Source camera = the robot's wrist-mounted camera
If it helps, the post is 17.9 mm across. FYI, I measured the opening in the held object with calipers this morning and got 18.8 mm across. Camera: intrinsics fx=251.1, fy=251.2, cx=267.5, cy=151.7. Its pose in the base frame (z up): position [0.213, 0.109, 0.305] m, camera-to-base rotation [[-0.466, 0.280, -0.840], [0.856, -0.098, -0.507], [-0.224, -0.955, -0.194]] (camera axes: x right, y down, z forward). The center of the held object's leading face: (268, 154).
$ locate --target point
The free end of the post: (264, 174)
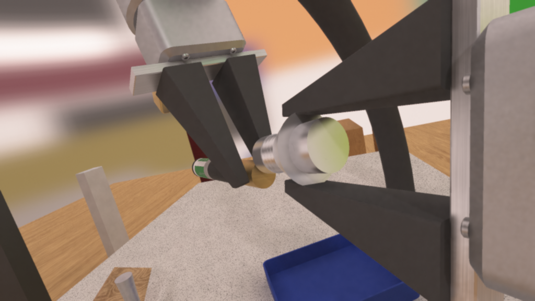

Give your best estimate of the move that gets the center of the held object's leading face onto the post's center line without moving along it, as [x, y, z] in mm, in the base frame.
[5.2, -1.9, -11.1]
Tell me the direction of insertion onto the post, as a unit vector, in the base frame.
[-0.45, -0.89, -0.06]
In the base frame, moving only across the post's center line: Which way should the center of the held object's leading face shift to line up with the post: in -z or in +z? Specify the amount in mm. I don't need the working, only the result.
11 mm -z
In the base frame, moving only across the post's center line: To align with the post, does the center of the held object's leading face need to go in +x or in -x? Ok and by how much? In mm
5 mm +x
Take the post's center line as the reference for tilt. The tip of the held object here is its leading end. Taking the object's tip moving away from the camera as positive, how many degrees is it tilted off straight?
3°
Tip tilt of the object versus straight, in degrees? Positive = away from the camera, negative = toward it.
+3°
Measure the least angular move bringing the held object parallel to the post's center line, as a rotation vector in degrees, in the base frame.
[-4, 2, 1]
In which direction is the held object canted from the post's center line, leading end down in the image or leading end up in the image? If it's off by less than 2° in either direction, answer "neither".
Down
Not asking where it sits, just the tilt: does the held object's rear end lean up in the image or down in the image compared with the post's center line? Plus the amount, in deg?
4° up
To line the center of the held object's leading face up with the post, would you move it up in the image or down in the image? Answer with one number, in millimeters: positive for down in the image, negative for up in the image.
12
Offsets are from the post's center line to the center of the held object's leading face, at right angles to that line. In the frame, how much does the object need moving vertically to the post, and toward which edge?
12 mm, toward the bottom edge
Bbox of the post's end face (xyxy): [251, 160, 275, 188]
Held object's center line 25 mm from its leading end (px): (292, 150)
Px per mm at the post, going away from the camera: 1.4
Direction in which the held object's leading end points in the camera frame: [-0.50, 0.09, 0.86]
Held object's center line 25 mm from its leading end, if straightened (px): (293, 154)
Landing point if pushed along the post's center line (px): (266, 154)
